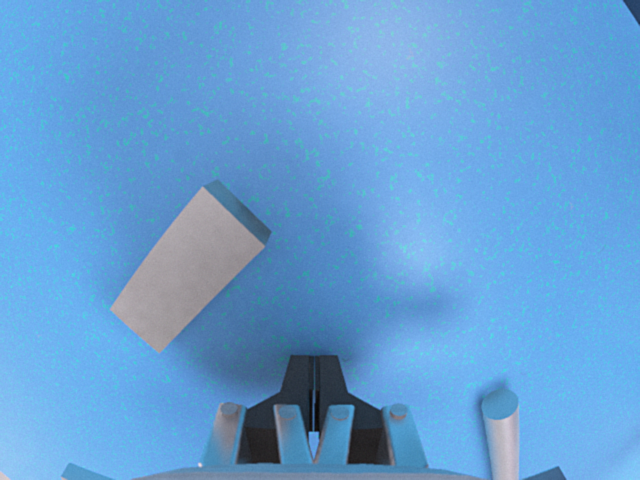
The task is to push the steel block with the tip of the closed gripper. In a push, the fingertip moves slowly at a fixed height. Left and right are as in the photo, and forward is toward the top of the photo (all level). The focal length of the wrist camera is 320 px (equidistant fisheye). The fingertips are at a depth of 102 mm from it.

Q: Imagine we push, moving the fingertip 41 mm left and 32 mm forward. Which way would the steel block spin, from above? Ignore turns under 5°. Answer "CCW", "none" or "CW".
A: CW

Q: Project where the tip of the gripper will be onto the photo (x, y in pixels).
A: (179, 294)

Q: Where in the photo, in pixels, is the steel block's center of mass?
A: (182, 273)

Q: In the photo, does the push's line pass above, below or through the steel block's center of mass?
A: Below it

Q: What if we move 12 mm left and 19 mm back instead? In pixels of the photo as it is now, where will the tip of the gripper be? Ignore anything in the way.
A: (283, 412)

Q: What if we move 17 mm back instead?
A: (314, 410)

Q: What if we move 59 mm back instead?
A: (315, 465)
